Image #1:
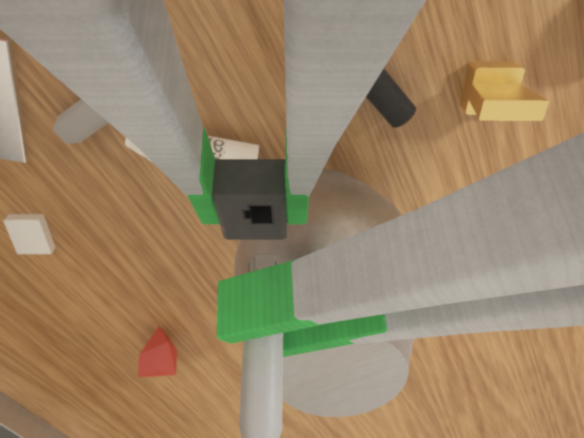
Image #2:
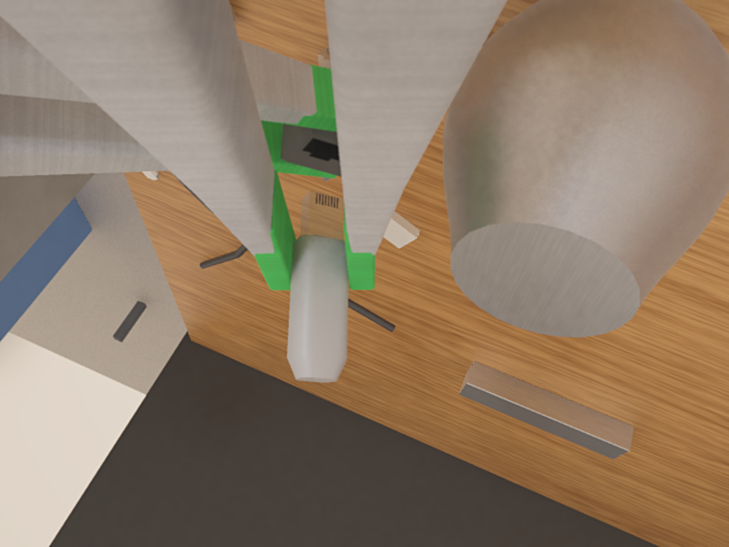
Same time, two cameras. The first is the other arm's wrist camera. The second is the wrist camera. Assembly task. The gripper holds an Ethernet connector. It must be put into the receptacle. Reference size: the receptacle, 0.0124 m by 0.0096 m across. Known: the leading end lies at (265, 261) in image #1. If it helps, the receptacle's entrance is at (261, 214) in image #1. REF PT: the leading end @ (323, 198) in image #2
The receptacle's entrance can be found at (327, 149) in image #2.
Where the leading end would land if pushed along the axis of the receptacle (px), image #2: (325, 145)
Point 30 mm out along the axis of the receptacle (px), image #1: (258, 295)
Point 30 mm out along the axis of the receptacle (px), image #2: (322, 235)
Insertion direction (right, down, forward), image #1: [0.00, -0.87, 0.49]
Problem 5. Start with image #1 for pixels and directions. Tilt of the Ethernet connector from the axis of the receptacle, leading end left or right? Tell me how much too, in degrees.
0°
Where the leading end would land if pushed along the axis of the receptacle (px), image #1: (267, 212)
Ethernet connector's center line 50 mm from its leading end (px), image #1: (261, 426)
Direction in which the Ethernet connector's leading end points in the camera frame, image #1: [0.00, -0.88, 0.48]
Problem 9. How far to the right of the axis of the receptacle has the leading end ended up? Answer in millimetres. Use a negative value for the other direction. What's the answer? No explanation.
2
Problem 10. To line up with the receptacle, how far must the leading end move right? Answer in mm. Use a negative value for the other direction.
-2
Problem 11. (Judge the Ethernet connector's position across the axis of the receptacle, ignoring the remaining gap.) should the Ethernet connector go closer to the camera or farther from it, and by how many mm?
farther from the camera, 2 mm
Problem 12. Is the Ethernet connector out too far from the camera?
No
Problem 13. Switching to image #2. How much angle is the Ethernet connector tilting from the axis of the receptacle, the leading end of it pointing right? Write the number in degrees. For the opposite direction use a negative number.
-1
